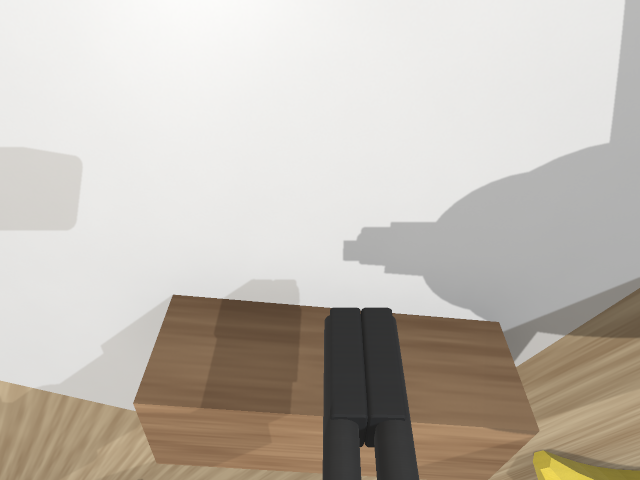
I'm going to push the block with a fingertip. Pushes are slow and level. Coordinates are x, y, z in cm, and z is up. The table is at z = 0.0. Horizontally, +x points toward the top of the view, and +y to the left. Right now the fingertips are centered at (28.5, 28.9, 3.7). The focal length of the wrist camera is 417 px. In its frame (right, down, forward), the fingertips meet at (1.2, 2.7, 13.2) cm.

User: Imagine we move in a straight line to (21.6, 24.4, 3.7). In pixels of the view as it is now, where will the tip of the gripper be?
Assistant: (455, 425)

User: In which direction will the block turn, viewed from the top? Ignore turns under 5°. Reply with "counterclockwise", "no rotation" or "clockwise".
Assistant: clockwise
